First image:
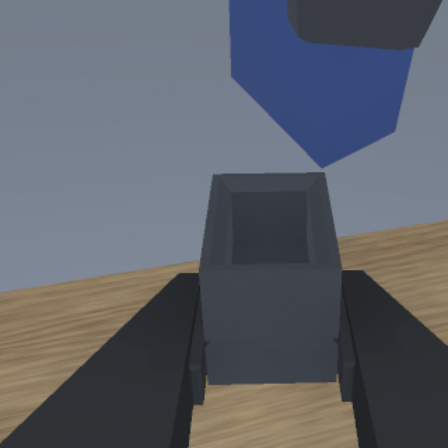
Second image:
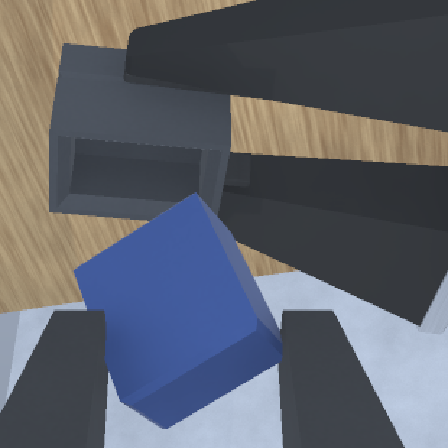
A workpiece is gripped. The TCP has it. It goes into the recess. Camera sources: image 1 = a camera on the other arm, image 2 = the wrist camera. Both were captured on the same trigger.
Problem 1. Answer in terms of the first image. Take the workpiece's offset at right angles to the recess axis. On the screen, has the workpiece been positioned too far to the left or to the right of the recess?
It has been positioned too far to the right.
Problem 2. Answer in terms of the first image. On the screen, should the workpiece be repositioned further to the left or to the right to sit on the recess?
It should be repositioned further to the left.
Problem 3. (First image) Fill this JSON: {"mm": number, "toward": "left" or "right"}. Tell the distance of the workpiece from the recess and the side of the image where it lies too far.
{"mm": 6.2, "toward": "right"}
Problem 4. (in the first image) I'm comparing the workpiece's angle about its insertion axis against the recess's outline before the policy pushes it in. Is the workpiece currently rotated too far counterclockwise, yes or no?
Yes.
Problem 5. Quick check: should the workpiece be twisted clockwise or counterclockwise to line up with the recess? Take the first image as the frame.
clockwise
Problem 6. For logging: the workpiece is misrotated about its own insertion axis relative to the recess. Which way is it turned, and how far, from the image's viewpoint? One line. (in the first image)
counterclockwise 34 degrees
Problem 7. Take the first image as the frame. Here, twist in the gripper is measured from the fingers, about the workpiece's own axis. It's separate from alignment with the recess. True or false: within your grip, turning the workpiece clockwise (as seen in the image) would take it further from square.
False
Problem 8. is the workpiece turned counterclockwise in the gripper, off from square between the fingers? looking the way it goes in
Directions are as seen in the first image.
yes
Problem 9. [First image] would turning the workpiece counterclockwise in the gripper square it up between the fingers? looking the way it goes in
no
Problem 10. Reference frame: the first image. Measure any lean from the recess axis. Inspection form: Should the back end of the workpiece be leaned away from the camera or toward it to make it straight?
The back end should be leaned 20° away from the camera.
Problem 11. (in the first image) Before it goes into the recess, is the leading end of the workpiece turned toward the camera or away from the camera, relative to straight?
away
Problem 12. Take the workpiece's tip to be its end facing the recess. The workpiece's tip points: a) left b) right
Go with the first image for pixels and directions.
a
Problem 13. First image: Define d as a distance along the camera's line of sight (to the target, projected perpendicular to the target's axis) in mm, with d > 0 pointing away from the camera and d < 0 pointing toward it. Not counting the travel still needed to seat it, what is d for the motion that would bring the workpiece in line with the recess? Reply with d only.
2.7
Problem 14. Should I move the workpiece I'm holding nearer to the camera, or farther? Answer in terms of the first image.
I should move it farther.
